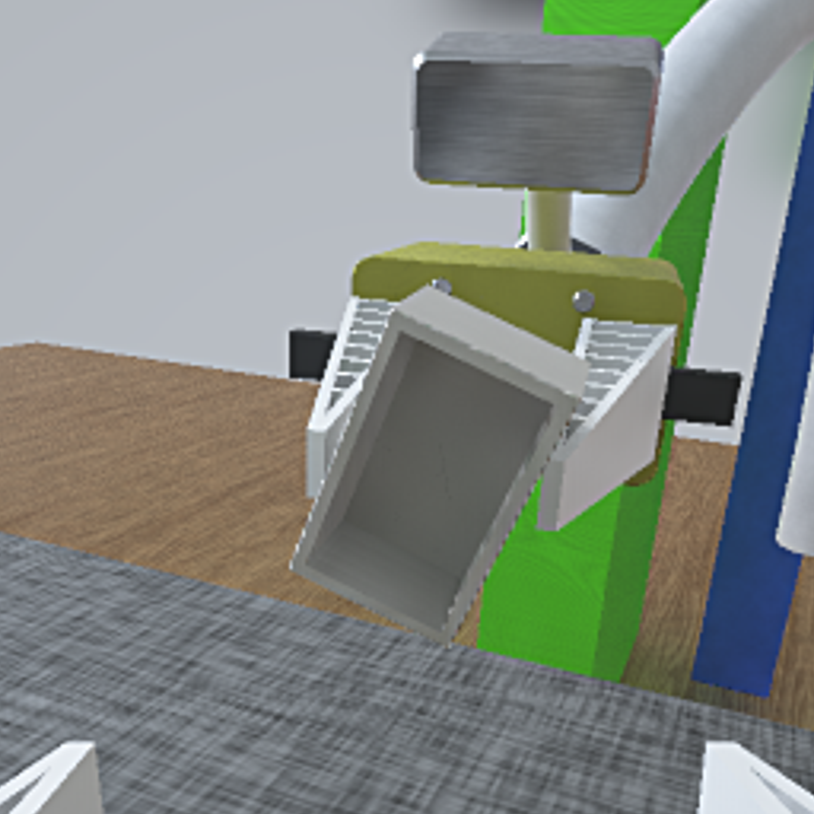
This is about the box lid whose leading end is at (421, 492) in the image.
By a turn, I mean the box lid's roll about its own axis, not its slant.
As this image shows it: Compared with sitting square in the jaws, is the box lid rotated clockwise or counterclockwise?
Clockwise
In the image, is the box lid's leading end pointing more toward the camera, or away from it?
Toward
